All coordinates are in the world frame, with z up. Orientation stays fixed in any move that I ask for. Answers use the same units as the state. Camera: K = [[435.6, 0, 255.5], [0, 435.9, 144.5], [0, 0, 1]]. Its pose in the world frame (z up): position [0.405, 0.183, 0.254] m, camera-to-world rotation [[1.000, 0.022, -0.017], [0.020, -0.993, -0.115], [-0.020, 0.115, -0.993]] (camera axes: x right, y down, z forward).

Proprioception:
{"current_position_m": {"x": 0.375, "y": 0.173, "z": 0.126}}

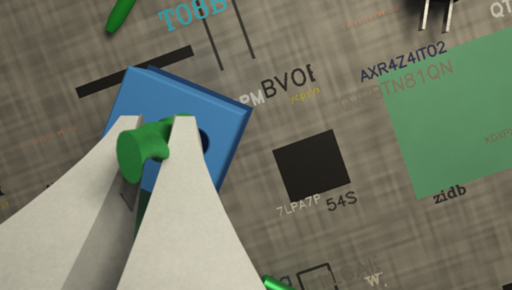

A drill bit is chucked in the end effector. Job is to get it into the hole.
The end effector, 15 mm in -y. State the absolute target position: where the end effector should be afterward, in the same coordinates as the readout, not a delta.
{"x": 0.375, "y": 0.158, "z": 0.126}

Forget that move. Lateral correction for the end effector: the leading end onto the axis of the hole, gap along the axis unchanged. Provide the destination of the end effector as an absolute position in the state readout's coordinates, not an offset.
{"x": 0.375, "y": 0.163, "z": 0.126}
